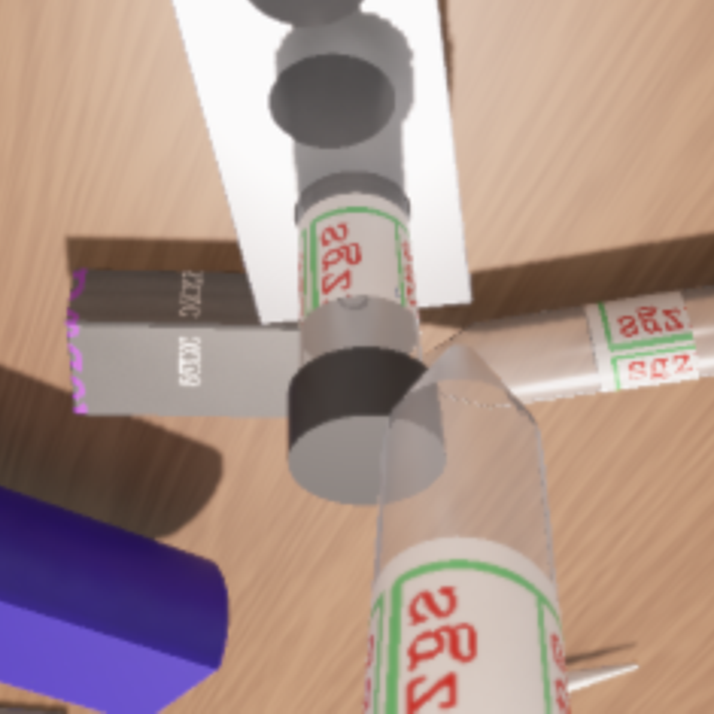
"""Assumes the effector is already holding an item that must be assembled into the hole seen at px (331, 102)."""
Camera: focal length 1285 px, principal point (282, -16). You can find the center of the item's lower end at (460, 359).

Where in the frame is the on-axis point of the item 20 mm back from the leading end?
(462, 481)
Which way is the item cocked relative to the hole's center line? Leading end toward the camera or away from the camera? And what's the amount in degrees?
18° away
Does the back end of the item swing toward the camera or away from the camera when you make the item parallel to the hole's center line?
away
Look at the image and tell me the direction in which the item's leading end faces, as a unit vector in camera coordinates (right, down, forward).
[0.12, -0.34, 0.93]
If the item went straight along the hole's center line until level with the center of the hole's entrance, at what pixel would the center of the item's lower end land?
(428, 112)
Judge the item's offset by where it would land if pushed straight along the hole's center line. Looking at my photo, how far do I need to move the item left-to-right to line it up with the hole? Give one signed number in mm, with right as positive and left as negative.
-13.3 mm
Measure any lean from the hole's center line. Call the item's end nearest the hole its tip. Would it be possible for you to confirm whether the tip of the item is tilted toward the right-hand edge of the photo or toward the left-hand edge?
It is tilted toward the right-hand edge.
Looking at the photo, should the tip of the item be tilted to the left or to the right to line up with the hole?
To the left.
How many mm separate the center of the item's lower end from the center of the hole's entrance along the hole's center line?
40.9 mm
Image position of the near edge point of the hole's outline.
(325, 53)
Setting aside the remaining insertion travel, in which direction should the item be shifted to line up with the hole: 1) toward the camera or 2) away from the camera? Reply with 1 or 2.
1
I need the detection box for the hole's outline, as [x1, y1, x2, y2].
[266, 53, 395, 148]
